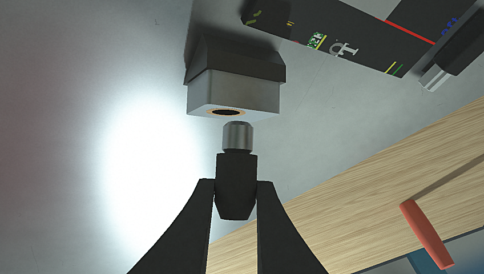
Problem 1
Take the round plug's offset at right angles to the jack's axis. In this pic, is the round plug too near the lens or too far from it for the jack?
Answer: Too near
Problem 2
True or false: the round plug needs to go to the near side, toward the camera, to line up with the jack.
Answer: False
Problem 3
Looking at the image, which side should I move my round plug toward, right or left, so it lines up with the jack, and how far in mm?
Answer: Left, 6.0 mm
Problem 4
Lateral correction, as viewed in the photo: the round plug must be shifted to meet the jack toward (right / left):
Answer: Left
